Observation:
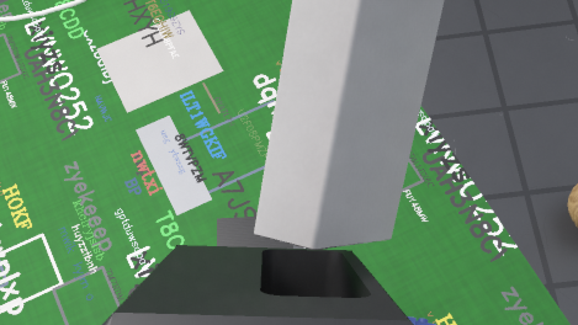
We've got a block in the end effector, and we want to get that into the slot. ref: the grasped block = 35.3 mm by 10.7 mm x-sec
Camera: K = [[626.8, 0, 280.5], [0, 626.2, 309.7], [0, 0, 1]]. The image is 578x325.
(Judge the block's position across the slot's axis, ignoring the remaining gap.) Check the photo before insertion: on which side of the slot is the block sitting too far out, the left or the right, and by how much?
The right, 3 mm
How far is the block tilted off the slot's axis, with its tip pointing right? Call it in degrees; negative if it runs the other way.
-8
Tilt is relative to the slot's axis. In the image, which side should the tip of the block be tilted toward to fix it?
Right
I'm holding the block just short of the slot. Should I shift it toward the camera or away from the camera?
I should shift it toward the camera.
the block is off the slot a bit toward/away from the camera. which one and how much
away, 7 mm
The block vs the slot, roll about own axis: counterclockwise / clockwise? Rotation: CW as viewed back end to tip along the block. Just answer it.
Clockwise
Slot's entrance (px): (308, 269)
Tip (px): (330, 237)
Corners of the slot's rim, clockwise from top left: (262, 248), (340, 251), (374, 298), (259, 295)
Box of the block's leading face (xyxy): [251, 228, 392, 250]
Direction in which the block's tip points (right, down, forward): [-0.17, 0.95, 0.25]
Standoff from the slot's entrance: 4 mm
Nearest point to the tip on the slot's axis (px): (309, 242)
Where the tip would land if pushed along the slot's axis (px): (328, 262)
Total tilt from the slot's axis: 8°
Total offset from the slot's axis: 8 mm
